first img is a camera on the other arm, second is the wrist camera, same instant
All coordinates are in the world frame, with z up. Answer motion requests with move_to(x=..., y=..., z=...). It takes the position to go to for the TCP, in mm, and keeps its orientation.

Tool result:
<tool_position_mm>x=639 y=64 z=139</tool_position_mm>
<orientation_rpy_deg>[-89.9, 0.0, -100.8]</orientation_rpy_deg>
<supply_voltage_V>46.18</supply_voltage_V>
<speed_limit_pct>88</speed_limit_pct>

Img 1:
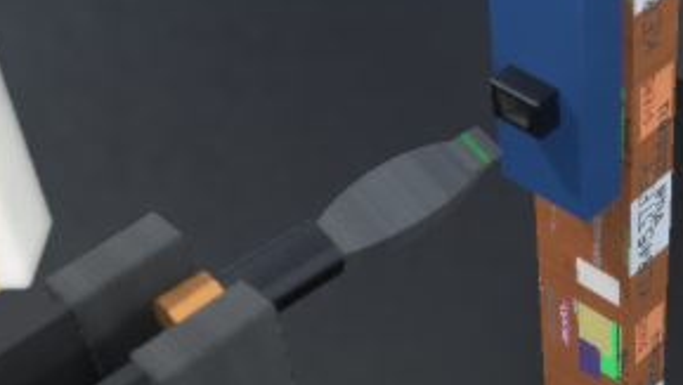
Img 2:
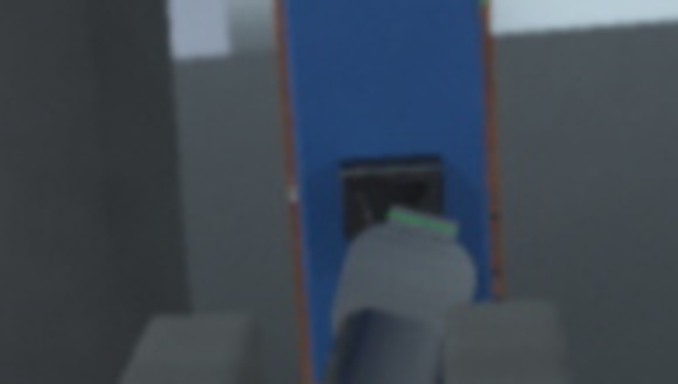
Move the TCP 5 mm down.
move_to(x=639, y=64, z=134)
